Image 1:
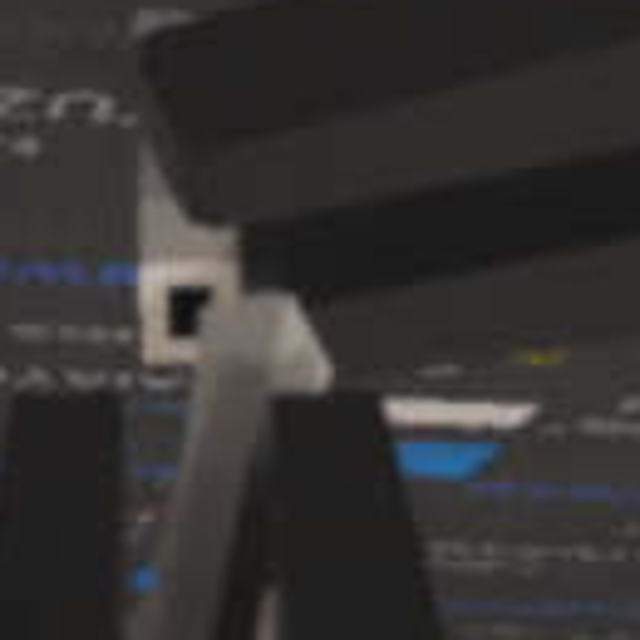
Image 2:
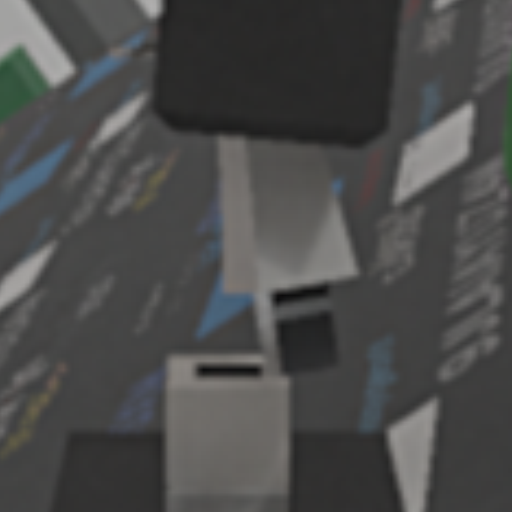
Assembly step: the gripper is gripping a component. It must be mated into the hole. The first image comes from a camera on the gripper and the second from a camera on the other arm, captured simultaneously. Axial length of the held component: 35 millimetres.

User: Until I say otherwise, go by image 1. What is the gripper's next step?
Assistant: Tilt the component's back end 13° right and 8° toward the camera, pivoting on its leading end. Twist it 22° clockwise, as seen from its back end. Shift the component 6.2 mm left and 4.7 mm away from the camera. Then guide it straight in.

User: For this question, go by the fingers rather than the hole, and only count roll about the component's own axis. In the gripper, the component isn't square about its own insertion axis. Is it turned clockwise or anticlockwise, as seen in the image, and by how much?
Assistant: anticlockwise, 23°

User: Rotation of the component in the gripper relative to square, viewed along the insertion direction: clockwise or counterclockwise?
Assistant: Counterclockwise

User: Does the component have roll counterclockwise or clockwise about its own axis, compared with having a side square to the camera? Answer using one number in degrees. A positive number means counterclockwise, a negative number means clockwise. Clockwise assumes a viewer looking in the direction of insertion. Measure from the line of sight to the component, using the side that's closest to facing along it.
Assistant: +32
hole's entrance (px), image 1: (190, 312)
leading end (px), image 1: (282, 272)
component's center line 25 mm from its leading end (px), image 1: (205, 600)
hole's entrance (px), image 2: (228, 371)
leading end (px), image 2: (303, 372)
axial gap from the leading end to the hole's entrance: 1.9 mm
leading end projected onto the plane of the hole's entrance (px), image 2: (303, 402)
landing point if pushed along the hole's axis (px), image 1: (280, 252)

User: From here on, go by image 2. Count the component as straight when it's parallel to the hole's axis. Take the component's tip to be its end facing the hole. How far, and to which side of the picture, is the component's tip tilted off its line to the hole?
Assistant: 9° to the right

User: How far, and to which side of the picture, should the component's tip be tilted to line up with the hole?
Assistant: 9° to the left
